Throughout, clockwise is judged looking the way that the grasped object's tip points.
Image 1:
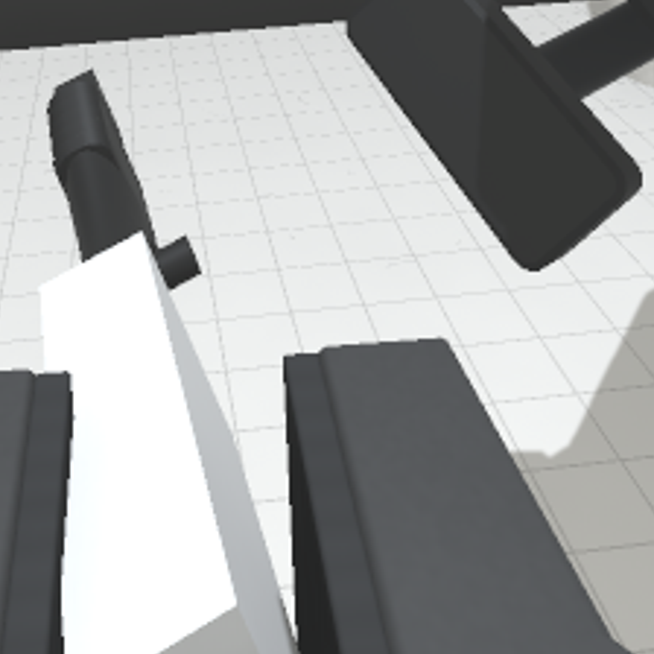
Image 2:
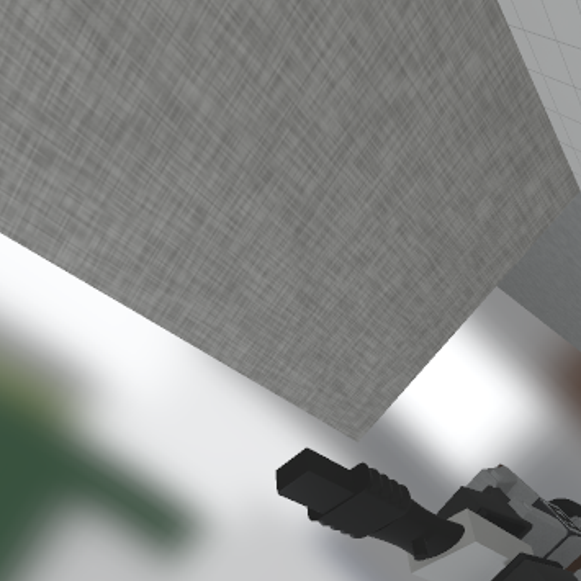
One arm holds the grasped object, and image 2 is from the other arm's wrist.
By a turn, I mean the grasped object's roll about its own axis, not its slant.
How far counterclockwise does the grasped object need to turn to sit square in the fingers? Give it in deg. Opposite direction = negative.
-20
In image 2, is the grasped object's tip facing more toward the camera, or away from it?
Toward
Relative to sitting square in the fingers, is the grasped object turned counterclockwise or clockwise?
Counterclockwise
